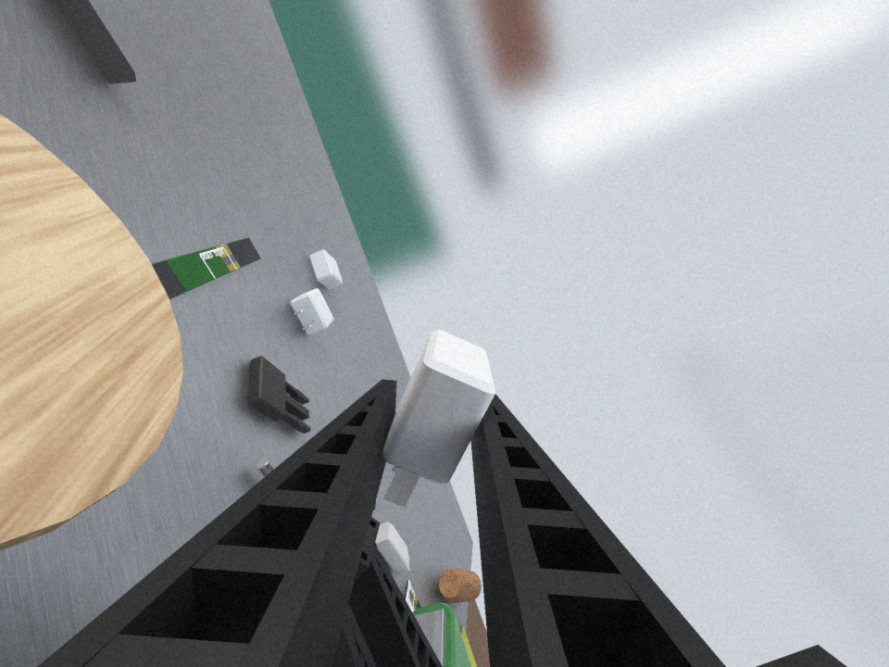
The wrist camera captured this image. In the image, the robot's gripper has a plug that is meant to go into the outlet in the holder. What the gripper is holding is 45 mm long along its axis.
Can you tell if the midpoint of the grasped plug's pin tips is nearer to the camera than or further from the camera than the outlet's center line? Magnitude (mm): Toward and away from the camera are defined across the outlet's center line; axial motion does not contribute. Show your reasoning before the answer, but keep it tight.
Tip at (397, 487), outlet at (361, 533)
Gap along the axis ≈ 15.0 mm
Pushed straight in, it lands at (365, 522)
Its miss has a component of 10.3 px further from the camera
Scale that way ≈ 2.25 px/mm
Offset = 10.3 / 2.25 = 4.6 mm
Answer: further, 4.6 mm

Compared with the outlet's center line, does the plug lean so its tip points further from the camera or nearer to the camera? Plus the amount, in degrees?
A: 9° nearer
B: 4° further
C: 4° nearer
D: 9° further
D

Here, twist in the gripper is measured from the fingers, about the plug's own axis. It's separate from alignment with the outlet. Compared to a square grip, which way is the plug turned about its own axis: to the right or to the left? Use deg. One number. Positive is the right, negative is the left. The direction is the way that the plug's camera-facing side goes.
-1
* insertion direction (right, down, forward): [-0.65, 0.75, 0.14]
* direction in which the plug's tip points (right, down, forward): [-0.41, 0.88, 0.24]
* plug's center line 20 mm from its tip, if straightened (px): (442, 438)
